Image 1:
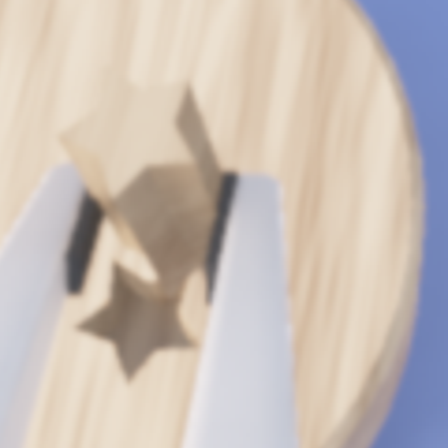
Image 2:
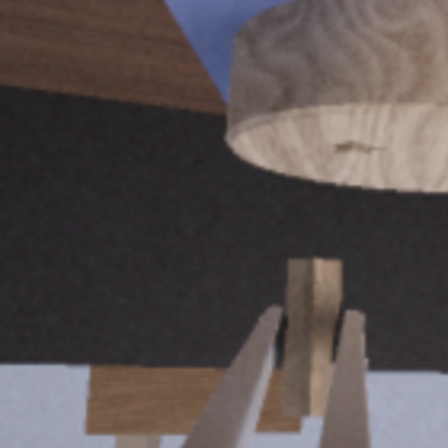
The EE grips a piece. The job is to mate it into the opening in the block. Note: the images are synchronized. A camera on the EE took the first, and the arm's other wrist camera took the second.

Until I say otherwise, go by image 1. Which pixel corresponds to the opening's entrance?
(141, 316)

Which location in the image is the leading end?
(184, 239)

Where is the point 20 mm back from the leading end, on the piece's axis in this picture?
(157, 182)

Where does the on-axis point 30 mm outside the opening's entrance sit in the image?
(109, 232)

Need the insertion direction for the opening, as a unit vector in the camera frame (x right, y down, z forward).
[0.03, 0.45, 0.89]

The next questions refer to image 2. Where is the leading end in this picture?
(314, 261)

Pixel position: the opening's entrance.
(352, 148)

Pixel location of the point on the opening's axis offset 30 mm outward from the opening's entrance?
(345, 273)

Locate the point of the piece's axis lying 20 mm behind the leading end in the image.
(311, 346)

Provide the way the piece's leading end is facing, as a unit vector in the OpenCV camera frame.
[0.03, -0.99, 0.15]

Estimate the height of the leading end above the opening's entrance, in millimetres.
27.5

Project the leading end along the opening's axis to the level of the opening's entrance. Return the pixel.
(321, 147)

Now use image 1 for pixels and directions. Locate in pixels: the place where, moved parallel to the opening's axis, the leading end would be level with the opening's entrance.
(205, 315)

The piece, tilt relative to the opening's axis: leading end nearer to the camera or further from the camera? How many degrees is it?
3° further

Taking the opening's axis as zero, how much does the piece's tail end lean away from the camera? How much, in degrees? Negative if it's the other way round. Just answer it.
-3

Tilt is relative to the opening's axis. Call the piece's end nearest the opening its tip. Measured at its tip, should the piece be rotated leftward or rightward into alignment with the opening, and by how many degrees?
Leftward, 3°

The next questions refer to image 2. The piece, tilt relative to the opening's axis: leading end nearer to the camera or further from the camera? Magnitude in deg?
4° further
